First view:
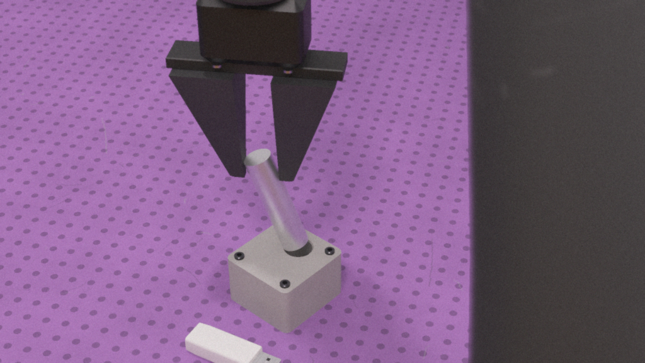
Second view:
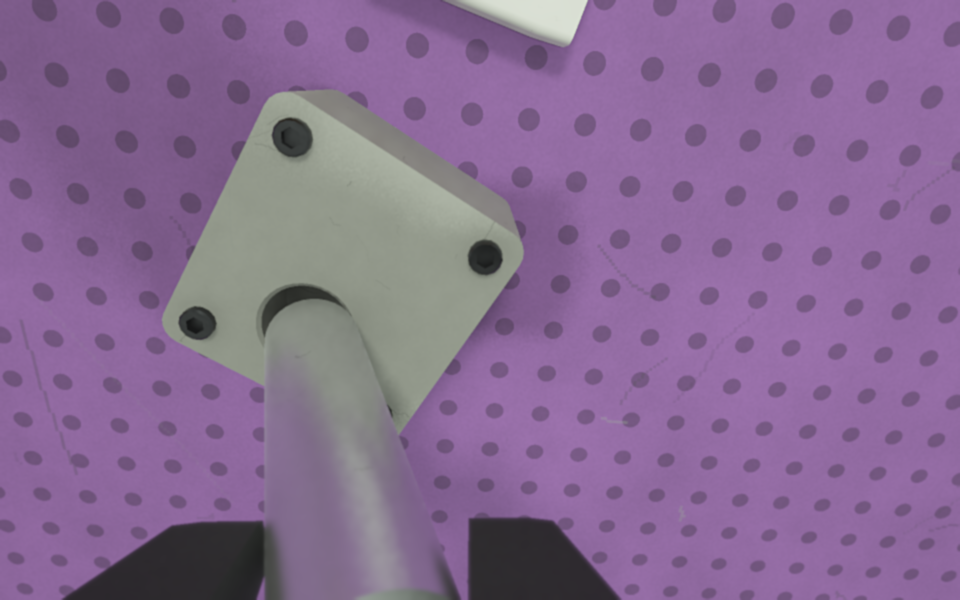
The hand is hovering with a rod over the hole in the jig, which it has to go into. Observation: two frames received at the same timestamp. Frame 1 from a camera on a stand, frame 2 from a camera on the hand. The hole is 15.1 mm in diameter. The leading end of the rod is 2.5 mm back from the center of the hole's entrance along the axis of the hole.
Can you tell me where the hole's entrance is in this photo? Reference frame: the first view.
(298, 247)

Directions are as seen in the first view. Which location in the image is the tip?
(295, 242)

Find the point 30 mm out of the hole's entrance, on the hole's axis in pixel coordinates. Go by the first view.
(297, 203)

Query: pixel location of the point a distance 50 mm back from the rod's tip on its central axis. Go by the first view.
(262, 169)

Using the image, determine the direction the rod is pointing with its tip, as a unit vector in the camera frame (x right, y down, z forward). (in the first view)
[0.32, 0.78, 0.53]

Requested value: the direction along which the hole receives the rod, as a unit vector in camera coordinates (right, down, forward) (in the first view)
[0.00, 0.81, 0.59]

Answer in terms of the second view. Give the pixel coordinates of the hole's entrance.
(305, 329)

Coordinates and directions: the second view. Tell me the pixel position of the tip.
(313, 341)

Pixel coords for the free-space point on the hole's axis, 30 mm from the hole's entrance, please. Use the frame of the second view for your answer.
(234, 437)

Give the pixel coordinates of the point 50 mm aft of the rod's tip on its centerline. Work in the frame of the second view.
(358, 585)

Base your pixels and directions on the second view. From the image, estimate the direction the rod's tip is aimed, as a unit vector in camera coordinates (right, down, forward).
[-0.34, -0.34, 0.87]

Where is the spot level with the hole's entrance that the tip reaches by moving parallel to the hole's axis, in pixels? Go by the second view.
(317, 334)

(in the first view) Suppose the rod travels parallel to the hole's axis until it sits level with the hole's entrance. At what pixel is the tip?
(295, 245)

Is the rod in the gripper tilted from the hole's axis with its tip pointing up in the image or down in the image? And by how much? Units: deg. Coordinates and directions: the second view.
0°

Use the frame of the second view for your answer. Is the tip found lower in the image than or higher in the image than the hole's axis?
Lower

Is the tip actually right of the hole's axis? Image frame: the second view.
Yes

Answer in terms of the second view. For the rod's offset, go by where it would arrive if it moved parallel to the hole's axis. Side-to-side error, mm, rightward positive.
1.8 mm

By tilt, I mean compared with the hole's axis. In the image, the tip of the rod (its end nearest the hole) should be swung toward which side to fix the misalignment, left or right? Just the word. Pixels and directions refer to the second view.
right

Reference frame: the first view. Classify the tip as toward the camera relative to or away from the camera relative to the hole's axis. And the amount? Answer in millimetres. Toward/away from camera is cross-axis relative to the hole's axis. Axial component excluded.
Away, 1.3 mm

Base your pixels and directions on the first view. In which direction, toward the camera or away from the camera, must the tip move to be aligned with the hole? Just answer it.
Toward
